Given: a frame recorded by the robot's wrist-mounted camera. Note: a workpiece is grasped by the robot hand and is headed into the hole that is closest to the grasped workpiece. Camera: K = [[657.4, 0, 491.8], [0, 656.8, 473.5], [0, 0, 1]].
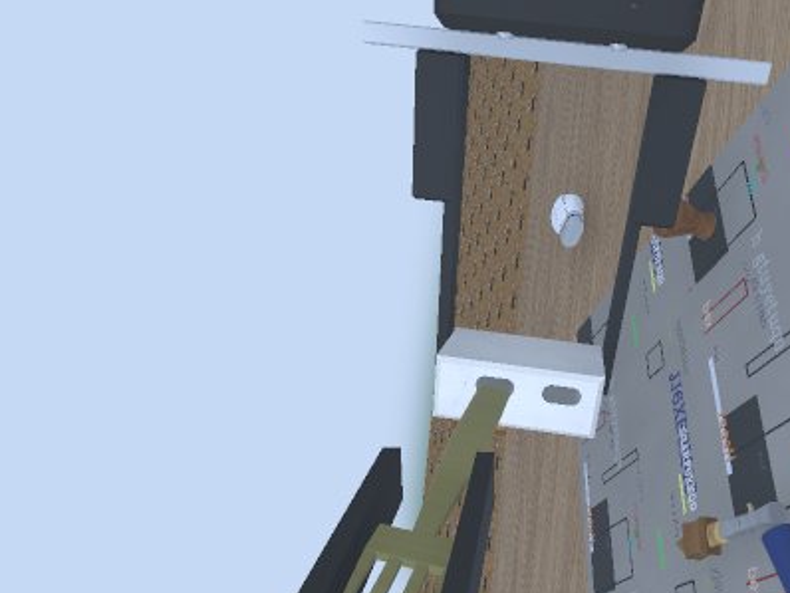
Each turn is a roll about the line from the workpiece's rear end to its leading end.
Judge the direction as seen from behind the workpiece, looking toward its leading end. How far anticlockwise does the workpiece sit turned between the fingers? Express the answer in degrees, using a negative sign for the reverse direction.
-10
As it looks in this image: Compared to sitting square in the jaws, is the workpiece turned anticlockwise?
no
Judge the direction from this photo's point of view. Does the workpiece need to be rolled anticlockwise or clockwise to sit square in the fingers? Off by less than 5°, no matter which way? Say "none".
anticlockwise
